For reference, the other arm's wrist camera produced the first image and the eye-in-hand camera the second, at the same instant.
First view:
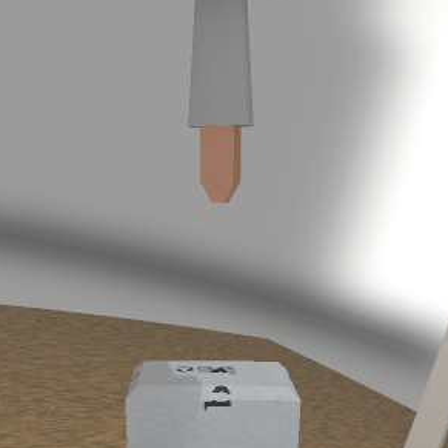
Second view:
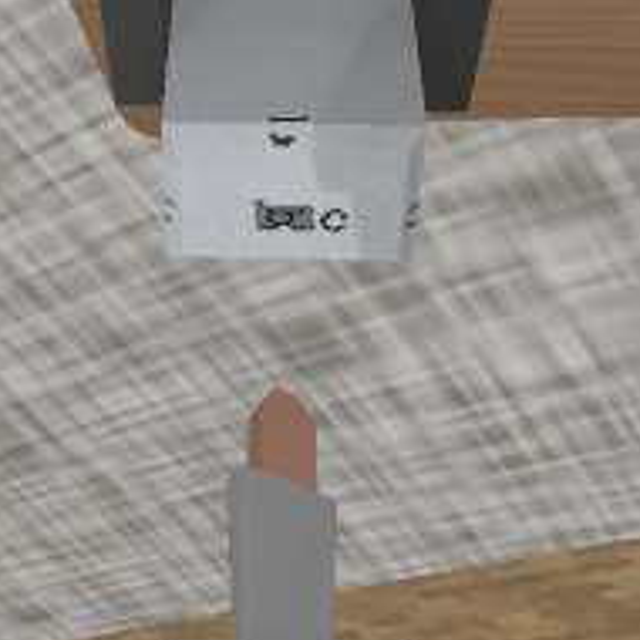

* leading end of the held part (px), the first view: (220, 202)
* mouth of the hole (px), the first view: (216, 369)
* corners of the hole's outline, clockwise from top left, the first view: (198, 367), (234, 367), (235, 372), (198, 372)
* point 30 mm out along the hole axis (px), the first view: (217, 204)
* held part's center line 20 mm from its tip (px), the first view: (220, 89)
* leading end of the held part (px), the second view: (282, 394)
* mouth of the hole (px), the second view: (284, 216)
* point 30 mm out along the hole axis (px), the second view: (285, 399)
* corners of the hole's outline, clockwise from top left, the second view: (255, 205), (314, 206), (313, 226), (255, 225)
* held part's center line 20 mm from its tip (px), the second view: (282, 546)
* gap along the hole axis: 30.4 mm
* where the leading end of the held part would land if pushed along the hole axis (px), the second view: (281, 207)
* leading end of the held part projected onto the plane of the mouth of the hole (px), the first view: (218, 371)

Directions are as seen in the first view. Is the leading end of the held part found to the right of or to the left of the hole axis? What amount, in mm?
right, 0.4 mm

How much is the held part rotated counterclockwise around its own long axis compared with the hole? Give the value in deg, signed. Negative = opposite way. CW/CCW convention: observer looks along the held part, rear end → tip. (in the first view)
-29

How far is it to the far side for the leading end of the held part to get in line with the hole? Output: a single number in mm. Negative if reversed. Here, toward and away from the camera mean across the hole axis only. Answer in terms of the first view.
1.3

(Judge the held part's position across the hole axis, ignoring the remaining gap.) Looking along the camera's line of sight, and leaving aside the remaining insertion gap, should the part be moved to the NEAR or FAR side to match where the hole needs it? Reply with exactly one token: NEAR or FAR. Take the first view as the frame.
FAR
